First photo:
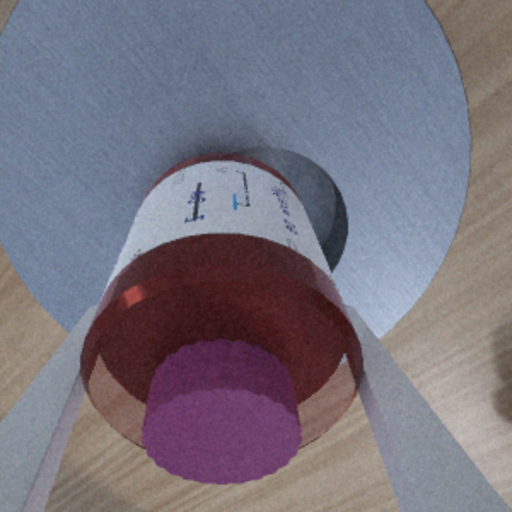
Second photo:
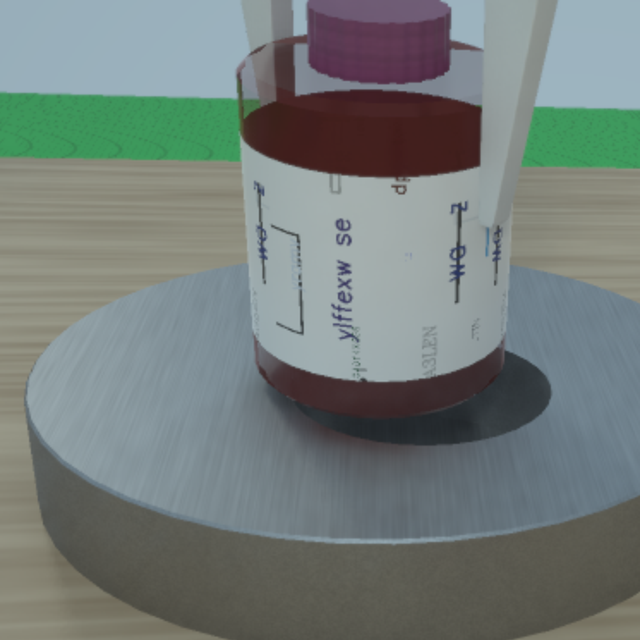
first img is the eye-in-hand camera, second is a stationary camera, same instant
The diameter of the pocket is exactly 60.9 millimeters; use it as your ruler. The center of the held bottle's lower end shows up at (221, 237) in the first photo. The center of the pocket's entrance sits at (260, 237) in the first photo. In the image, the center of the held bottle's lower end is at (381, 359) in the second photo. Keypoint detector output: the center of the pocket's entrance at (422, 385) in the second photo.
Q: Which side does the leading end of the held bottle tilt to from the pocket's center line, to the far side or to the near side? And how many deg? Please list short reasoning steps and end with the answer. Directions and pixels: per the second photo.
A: Leading end at (381, 359)
50 mm back along its center line: (380, 158)
If it were straight, that would be at (380, 152)
The difference has a component of 5.0 px to the near side
At about 1.14 px/mm, that's 5.0 / 1.14 = 4.4 mm
Its back end leans asin(4.4 / 50) = 5° that way, so its leading end points to the far side
=> 5 degrees to the far side

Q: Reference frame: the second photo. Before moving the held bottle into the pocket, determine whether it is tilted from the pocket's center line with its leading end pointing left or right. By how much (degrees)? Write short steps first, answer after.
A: Leading end at (381, 359)
50 mm back along its center line: (380, 158)
If it were straight, that would be at (380, 152)
The difference has a component of 0.4 px left
At about 4.58 px/mm, that's 0.4 / 4.58 = 0.1 mm
Its back end leans asin(0.1 / 50) = 0° that way
=> 0 degrees

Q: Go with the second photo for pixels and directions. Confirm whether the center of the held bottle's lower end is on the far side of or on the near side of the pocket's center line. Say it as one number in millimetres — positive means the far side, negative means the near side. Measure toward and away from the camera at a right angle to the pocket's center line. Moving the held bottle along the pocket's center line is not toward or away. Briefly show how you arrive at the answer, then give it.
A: The second photo: leading end at (381, 359), pocket at (422, 385)
The first photo: leading end at (221, 237), pocket at (260, 237)
Let g be the gap along the axis, d the offset away from the second photo's camera, and s the offset to the right in the second photo
s ≈ -9.8 mm
In the second photo it looks 6.2 mm out along the axis: 0.91 g + 0.42 d + 0.01 s = 6.2
In the first photo it looks -0.9 mm out along the axis: 0.39 g - 0.75 d - 0.53 s = -0.9
Solving: g = 2.6 mm, d = 9.5 mm
=> 9.5

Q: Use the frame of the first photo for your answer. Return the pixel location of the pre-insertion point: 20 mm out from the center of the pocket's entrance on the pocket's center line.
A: (261, 262)

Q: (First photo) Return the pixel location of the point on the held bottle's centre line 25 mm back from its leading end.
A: (221, 275)

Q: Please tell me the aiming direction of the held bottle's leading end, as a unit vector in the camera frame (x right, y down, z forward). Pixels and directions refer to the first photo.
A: [0.00, -0.60, 0.80]

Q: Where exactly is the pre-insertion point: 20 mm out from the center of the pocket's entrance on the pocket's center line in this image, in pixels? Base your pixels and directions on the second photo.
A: (423, 305)

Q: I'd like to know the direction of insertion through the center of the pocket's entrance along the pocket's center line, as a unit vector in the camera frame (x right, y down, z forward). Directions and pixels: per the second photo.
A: [-0.06, 0.90, 0.43]

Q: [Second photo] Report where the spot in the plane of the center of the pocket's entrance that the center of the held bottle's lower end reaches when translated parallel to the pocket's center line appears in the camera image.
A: (381, 368)

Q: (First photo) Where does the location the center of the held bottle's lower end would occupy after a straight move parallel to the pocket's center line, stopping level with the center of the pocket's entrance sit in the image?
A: (222, 235)

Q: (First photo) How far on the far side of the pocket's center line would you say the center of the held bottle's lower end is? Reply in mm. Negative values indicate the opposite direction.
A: -0.4

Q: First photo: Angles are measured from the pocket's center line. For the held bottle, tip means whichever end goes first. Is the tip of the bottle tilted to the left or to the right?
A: The tip is tilted to the left.
